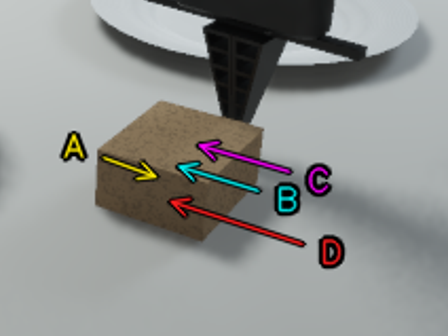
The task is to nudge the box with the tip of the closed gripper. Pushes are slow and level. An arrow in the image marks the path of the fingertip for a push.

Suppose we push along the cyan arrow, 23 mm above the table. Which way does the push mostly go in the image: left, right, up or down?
left

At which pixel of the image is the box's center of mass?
(180, 166)

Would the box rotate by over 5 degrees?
Yes.
